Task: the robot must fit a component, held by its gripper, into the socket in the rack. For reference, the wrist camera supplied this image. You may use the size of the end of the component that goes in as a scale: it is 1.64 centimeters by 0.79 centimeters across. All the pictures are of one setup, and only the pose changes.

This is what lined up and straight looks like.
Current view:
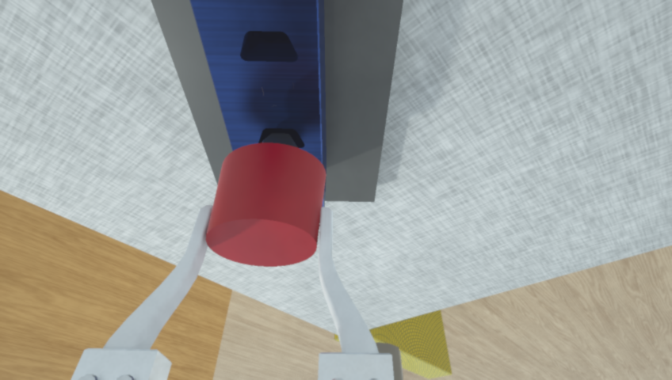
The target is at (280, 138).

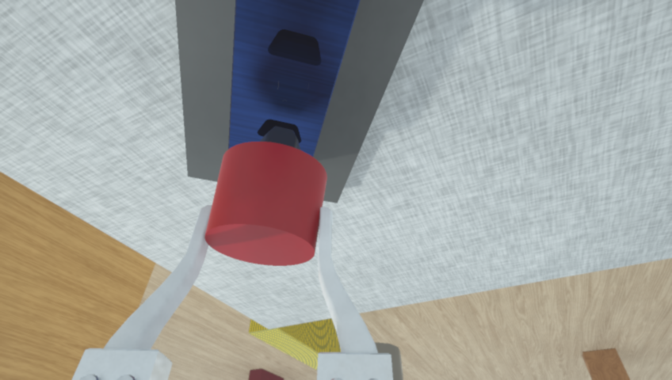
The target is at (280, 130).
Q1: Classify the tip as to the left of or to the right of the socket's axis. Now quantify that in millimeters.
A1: 1 mm right
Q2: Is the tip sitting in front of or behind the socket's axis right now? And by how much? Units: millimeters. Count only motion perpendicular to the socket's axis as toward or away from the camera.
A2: 6 mm in front
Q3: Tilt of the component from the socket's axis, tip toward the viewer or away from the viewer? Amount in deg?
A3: 5 deg toward
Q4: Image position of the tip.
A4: (283, 132)
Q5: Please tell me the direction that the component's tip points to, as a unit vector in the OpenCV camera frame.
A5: [0.05, -0.81, 0.58]

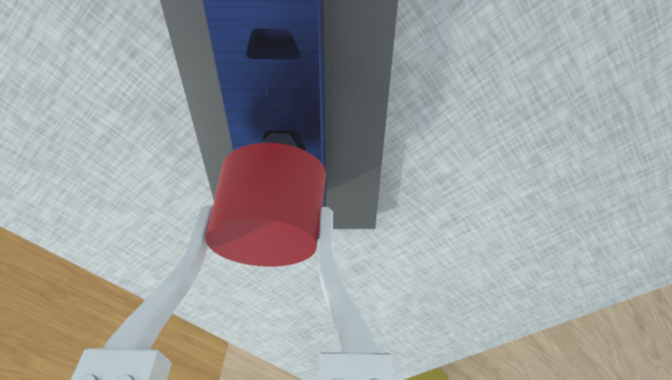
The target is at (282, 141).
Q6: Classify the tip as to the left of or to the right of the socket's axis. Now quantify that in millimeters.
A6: 1 mm left
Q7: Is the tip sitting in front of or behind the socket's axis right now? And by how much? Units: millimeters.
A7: 2 mm in front
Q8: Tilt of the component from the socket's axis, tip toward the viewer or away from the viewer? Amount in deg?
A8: 11 deg toward
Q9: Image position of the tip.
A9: (280, 138)
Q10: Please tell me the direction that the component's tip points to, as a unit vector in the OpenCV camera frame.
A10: [0.01, -0.76, 0.65]

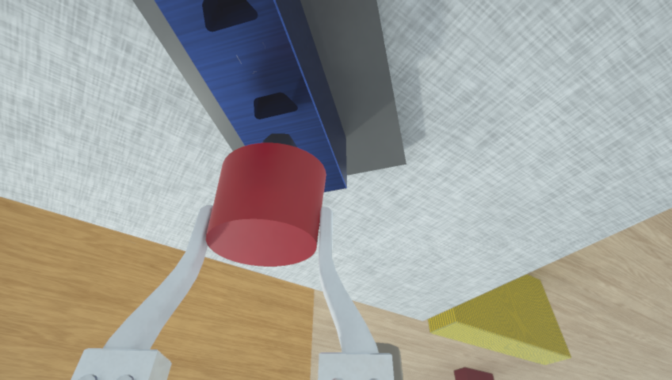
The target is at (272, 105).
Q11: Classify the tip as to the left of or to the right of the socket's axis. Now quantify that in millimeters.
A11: 5 mm right
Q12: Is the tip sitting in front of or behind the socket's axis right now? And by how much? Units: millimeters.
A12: 7 mm behind
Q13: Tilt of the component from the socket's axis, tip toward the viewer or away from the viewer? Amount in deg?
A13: 1 deg toward
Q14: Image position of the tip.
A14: (280, 138)
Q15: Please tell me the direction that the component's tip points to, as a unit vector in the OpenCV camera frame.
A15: [0.01, -0.76, 0.65]

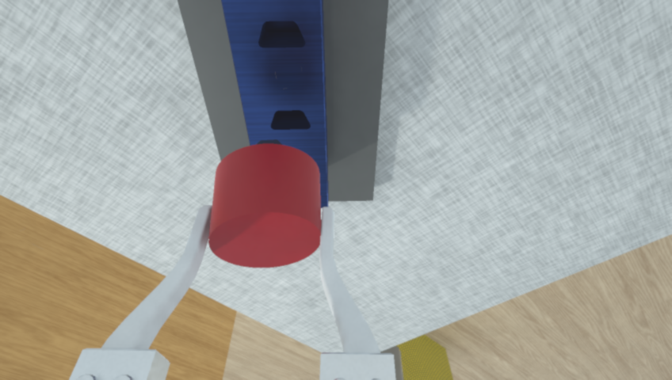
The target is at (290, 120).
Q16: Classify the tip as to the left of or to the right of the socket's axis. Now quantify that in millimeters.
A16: 6 mm left
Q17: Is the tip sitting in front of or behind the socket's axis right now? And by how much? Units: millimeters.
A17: 2 mm in front
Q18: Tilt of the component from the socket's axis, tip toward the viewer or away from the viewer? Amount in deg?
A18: 2 deg toward
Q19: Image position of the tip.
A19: (269, 145)
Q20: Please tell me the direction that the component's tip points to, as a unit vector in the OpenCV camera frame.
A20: [-0.12, -0.69, 0.71]

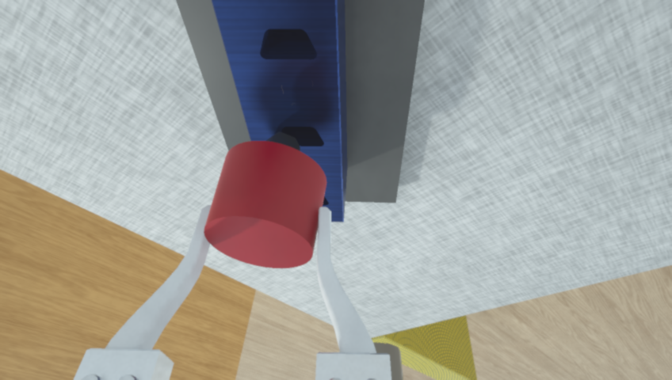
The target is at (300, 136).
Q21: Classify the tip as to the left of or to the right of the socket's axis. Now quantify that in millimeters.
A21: 5 mm left
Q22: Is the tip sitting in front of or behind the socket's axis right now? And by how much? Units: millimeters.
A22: 2 mm behind
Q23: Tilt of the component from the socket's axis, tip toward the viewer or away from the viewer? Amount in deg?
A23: 0 deg
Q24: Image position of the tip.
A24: (285, 139)
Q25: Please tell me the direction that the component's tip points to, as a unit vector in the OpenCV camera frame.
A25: [0.06, -0.75, 0.65]

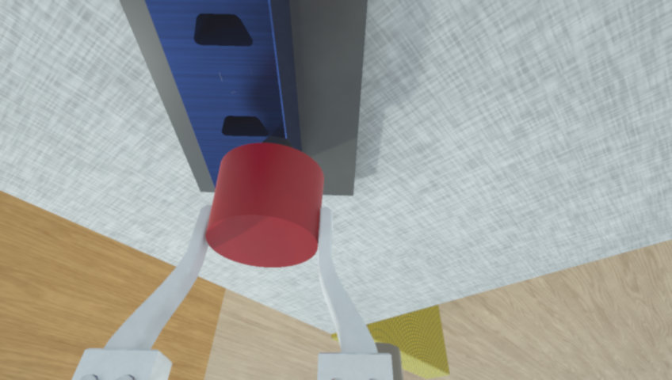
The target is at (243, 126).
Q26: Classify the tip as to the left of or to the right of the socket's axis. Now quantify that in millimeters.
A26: 14 mm right
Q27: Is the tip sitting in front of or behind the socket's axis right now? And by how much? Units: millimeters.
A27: 1 mm behind
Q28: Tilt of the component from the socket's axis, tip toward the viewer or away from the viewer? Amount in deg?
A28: 4 deg away
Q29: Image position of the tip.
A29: (278, 142)
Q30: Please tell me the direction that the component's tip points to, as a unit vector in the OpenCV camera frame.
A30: [-0.02, -0.72, 0.69]
